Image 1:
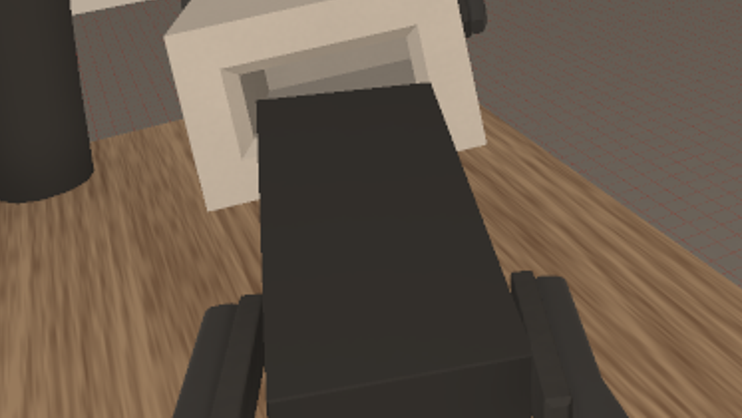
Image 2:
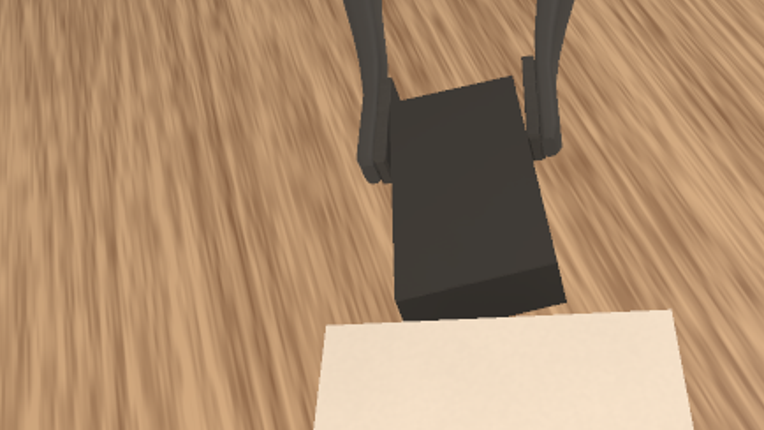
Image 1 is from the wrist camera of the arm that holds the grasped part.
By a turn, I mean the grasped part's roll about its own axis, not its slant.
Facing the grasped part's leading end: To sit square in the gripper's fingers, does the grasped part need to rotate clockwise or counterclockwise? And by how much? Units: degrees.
1° clockwise
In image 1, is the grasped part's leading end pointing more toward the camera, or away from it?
away
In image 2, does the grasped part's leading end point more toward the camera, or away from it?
toward
